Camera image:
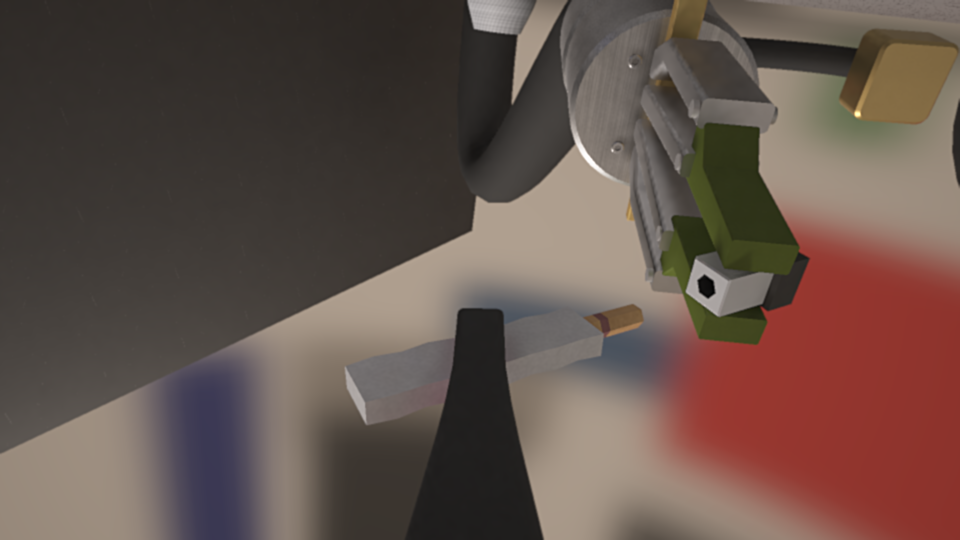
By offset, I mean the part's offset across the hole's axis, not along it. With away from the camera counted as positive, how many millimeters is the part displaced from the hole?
-2.5 mm
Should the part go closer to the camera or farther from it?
Farther
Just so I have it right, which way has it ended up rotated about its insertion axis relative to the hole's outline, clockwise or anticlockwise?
Anticlockwise
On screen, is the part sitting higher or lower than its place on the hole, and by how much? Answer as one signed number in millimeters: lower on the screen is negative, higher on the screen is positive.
-1.9 mm
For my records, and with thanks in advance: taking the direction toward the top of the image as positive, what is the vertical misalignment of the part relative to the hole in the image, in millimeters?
-1.9 mm
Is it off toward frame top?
No
